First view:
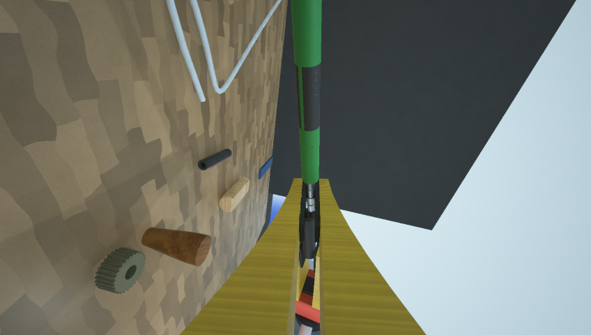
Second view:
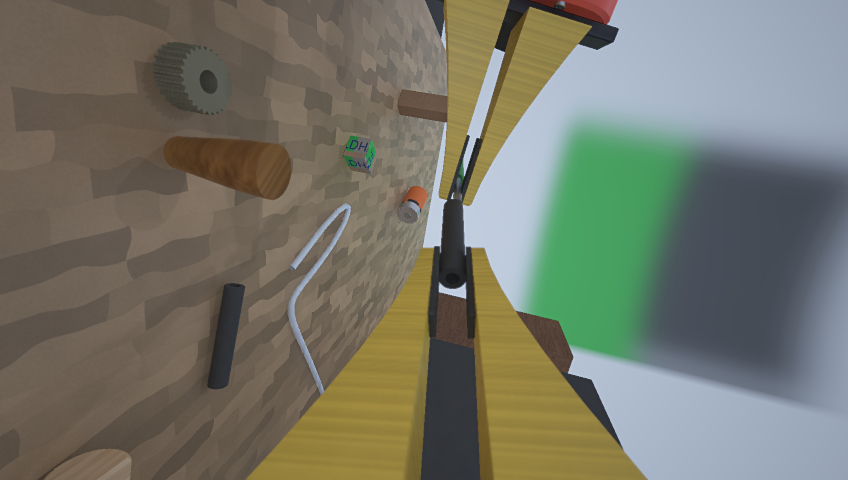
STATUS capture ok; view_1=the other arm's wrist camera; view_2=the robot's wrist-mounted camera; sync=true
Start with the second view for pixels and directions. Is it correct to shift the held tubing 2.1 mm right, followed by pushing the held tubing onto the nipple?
Yes. It's already straight, so go ahead.
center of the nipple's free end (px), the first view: (311, 208)
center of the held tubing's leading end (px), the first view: (307, 214)
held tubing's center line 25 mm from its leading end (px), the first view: (308, 234)
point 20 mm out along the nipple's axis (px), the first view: (311, 226)
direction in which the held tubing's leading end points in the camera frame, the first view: [-0.06, -0.70, -0.71]
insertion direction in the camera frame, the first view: [-0.06, -0.70, -0.71]
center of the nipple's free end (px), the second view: (457, 201)
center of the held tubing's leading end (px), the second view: (453, 207)
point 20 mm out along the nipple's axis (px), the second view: (457, 221)
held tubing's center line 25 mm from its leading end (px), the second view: (452, 234)
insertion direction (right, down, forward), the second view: [0.08, -0.55, 0.83]
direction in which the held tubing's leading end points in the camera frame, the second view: [0.08, -0.55, 0.83]
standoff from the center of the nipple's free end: 6.6 mm
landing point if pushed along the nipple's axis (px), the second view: (453, 201)
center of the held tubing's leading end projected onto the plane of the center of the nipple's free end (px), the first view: (307, 208)
